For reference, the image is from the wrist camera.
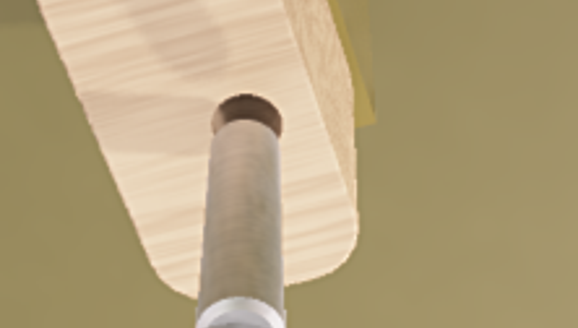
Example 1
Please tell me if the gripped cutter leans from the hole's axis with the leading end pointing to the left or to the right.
Left
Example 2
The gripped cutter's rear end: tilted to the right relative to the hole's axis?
Yes
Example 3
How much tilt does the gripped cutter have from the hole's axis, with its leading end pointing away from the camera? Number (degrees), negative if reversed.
5
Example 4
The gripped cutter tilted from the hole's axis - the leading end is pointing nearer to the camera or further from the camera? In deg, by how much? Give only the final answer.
Further, 5 deg
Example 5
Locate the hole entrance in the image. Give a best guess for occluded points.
(247, 125)
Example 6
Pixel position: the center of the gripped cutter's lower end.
(245, 148)
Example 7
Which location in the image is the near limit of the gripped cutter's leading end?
(247, 123)
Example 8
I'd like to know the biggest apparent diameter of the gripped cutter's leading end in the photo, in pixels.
56 px
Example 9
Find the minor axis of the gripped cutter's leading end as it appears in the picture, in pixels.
50 px
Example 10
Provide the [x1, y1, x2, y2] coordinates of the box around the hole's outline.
[211, 94, 282, 155]
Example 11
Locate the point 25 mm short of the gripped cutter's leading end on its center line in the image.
(243, 219)
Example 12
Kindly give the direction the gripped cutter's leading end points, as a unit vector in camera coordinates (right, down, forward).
[-0.04, -0.41, 0.91]
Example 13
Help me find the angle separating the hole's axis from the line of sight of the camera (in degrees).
31 deg
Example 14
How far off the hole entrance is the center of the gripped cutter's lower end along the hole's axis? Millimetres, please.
7.8 mm
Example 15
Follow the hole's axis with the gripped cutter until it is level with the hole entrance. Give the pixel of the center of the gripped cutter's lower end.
(247, 125)
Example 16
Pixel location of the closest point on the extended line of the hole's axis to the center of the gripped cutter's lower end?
(245, 147)
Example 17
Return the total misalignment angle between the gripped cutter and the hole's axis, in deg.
5 deg
